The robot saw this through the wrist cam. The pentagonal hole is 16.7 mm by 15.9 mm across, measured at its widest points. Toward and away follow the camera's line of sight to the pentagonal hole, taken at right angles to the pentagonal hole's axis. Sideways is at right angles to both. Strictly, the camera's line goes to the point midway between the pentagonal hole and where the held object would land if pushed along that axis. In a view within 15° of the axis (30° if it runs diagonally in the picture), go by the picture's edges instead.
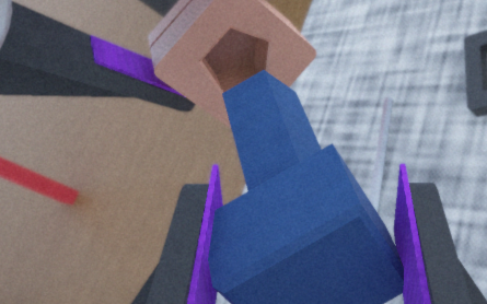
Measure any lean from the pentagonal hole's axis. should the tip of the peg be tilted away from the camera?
yes

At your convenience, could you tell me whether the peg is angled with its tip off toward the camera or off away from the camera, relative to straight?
Toward

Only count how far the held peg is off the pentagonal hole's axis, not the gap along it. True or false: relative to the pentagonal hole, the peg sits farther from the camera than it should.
False

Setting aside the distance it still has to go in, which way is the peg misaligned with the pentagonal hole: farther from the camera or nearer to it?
Nearer

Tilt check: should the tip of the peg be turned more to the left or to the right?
left

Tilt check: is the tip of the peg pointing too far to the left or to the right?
right

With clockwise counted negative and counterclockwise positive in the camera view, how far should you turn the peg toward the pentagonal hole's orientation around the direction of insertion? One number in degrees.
+17°

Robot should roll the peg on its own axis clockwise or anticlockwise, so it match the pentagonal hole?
anticlockwise
